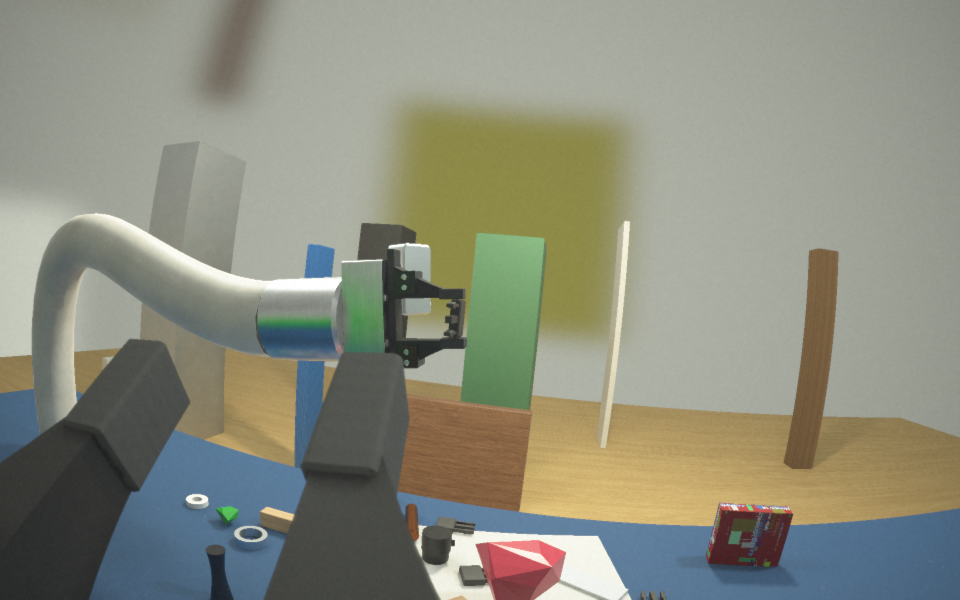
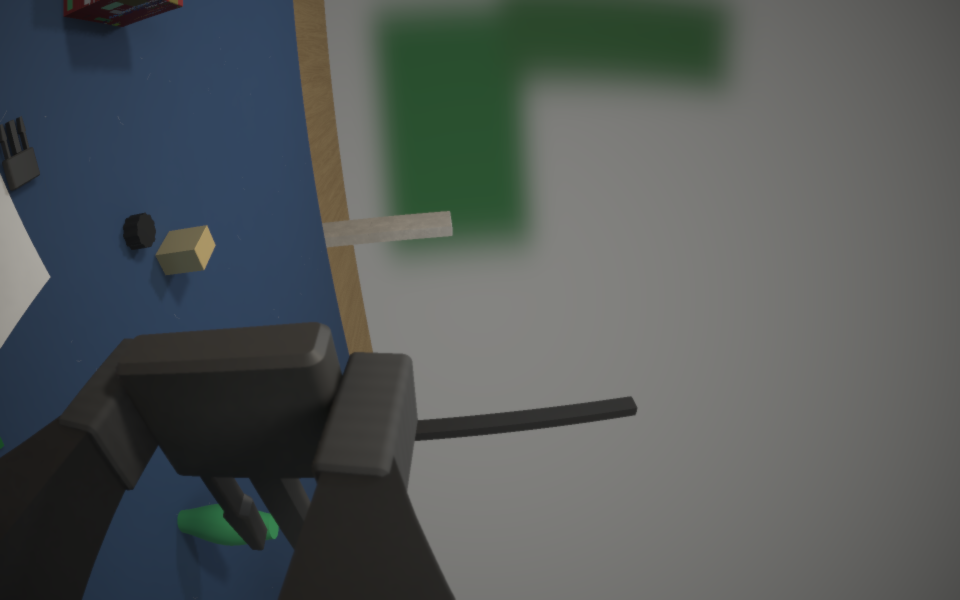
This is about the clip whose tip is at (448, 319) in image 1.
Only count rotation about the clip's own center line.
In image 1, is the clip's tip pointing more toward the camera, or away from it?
toward
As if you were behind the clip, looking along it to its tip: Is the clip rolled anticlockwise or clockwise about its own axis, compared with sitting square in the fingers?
anticlockwise
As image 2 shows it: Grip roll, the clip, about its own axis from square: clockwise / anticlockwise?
anticlockwise
